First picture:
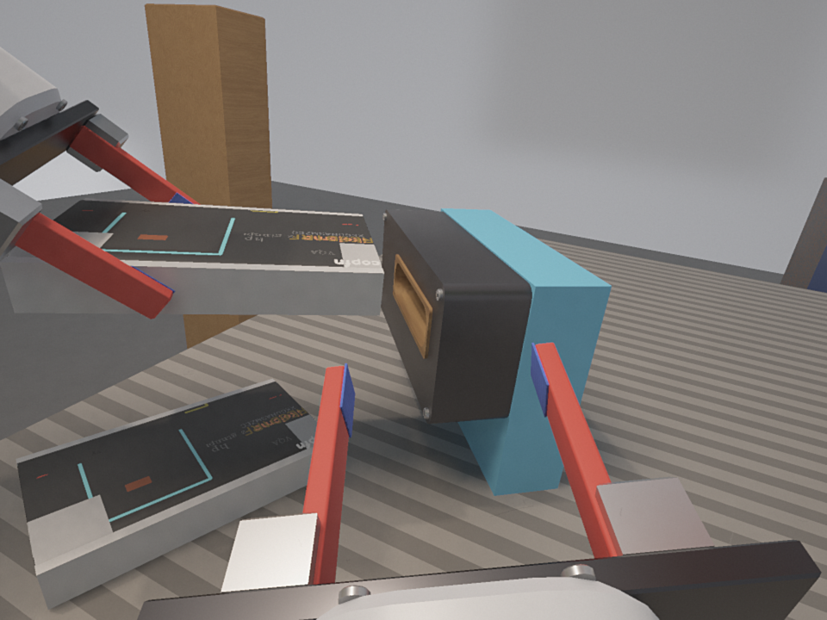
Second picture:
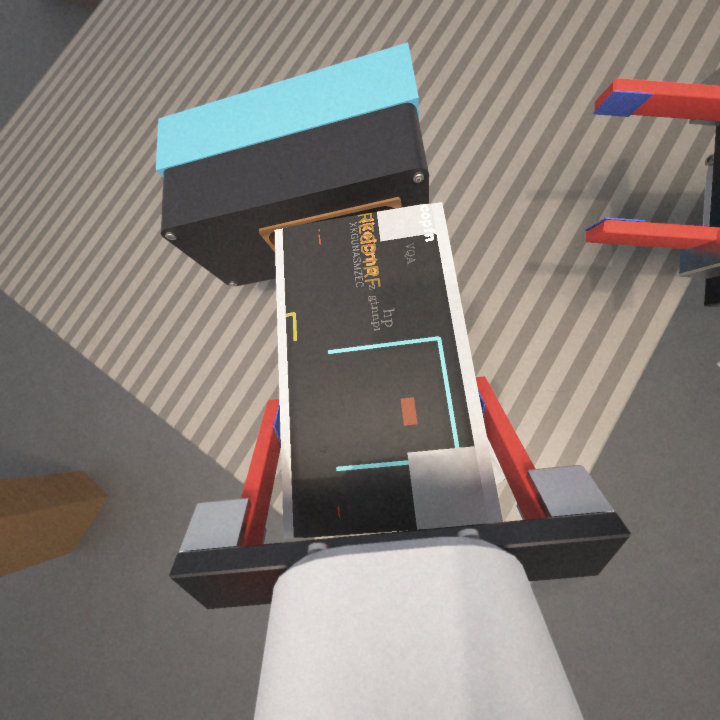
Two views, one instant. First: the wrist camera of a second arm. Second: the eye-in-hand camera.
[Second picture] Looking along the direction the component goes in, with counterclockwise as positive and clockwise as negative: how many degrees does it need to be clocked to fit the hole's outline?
4°
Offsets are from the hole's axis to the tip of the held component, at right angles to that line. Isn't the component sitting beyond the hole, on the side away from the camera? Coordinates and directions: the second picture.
No
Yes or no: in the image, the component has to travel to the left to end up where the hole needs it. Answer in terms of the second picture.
Yes
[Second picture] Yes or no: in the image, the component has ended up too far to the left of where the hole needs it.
No
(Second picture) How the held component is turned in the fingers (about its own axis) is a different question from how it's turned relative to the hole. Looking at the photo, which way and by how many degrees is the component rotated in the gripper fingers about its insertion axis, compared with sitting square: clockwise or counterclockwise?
counterclockwise, 3°
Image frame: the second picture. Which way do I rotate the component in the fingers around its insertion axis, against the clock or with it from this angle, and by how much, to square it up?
With the clock, 3°
